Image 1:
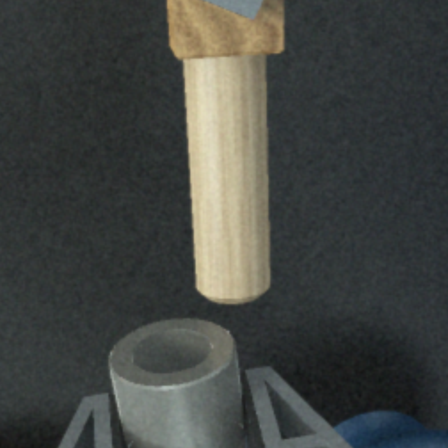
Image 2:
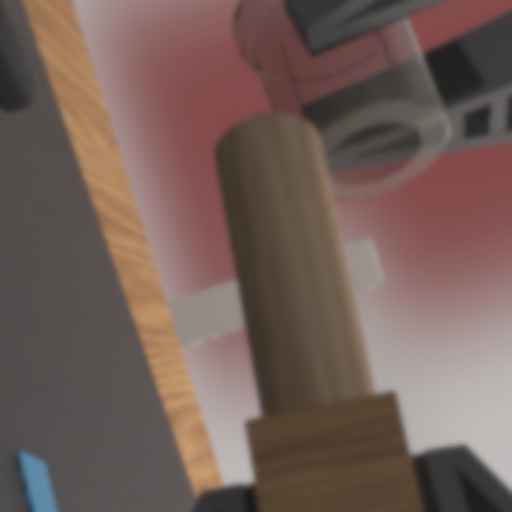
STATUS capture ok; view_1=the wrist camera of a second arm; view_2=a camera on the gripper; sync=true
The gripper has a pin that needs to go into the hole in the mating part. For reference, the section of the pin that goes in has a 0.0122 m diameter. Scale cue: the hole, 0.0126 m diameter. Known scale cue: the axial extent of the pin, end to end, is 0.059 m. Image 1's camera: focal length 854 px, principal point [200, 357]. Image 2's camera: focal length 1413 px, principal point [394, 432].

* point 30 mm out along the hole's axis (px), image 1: [141, 165]
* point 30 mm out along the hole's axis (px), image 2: [454, 366]
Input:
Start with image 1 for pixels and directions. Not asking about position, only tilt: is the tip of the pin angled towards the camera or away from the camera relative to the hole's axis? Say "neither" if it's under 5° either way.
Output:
towards
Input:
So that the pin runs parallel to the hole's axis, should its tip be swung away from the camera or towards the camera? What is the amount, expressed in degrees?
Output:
7° away
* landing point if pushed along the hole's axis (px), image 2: [262, 131]
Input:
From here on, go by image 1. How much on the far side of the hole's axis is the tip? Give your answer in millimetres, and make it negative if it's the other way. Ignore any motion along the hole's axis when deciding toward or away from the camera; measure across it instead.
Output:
13
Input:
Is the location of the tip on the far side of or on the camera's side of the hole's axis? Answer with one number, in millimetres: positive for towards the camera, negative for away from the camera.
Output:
-13
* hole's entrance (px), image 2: [373, 154]
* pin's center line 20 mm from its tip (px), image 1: [229, 174]
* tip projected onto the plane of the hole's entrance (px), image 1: [234, 299]
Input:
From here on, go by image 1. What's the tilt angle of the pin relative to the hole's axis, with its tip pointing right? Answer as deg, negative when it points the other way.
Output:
-4
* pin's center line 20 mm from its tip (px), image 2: [295, 285]
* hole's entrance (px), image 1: [171, 350]
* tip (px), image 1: [233, 293]
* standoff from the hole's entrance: 1 mm
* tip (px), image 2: [265, 139]
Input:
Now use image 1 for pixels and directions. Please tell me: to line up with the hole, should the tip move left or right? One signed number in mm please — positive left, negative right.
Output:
11
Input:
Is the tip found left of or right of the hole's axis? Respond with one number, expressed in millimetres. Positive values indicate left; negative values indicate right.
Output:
-11
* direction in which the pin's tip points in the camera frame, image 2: [-0.20, -0.88, 0.43]
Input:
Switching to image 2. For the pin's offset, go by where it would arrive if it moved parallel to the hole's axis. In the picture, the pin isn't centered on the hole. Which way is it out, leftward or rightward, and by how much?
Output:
Leftward, 11 mm
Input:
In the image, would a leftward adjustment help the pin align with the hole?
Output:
No
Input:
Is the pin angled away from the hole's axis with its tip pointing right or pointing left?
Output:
right
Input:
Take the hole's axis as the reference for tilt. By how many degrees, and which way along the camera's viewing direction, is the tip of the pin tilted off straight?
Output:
5° away from the camera
